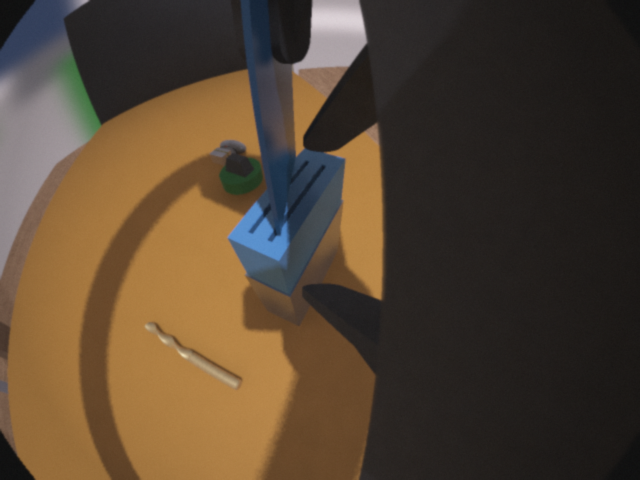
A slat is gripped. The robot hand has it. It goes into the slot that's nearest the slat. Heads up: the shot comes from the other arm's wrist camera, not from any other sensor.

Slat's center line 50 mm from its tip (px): (279, 103)

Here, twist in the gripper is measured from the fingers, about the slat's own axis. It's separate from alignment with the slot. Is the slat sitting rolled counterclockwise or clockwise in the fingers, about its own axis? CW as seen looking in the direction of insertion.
Counterclockwise
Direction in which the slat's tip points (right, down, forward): [-0.02, 0.56, 0.83]
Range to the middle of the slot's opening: 13.1 cm

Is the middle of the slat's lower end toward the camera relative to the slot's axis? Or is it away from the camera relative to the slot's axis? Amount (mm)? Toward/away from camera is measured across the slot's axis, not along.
Toward, 1.1 mm
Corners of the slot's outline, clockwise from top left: (305, 160), (309, 161), (252, 233), (248, 231)
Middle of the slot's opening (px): (282, 191)
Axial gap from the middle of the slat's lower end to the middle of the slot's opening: 2.4 mm

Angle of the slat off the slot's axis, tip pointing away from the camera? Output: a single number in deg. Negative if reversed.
1

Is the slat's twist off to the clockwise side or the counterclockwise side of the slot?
counterclockwise

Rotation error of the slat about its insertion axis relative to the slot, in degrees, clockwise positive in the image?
-22
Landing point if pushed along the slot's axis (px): (288, 191)
